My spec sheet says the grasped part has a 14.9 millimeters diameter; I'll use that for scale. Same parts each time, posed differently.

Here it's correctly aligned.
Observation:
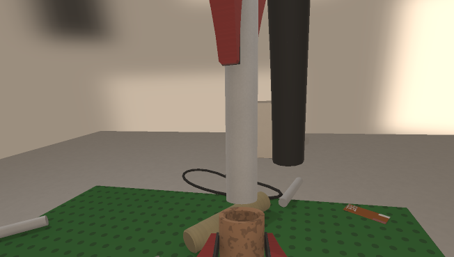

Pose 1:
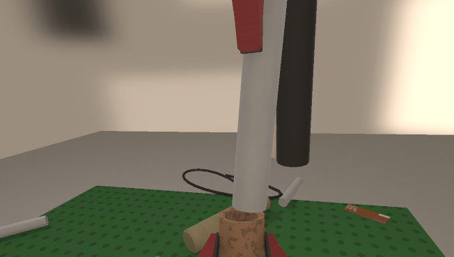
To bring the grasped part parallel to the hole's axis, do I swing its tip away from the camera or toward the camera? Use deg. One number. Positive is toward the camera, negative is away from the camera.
2
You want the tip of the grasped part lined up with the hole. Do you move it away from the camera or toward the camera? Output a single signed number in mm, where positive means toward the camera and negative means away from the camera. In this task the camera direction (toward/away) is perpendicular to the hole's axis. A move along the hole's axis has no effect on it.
-12.1
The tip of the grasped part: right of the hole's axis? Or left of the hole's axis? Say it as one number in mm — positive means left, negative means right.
-3.4
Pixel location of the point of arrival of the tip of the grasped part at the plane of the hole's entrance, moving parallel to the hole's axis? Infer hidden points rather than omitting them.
x=249, y=224

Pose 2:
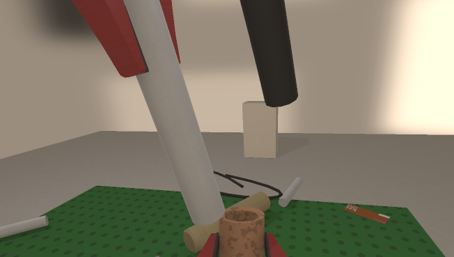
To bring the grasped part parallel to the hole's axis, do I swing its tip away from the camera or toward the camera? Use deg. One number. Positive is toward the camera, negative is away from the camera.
14
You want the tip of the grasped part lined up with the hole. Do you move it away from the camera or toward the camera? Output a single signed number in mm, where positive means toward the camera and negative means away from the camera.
-10.5
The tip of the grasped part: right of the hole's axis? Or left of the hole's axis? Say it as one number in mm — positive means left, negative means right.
15.3
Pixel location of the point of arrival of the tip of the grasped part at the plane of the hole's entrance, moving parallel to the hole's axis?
x=208, y=223

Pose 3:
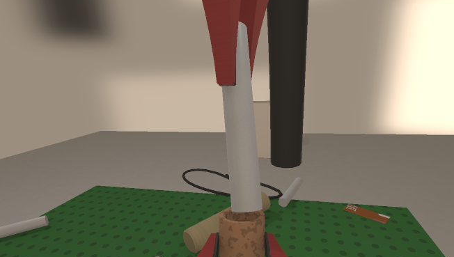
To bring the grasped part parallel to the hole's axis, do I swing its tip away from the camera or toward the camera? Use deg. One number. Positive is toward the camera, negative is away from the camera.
-11
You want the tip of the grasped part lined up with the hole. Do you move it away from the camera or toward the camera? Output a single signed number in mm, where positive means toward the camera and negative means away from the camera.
-0.9
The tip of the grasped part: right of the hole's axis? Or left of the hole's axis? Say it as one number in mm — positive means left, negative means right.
-2.6
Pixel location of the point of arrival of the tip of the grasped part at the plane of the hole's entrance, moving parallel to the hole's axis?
x=247, y=214
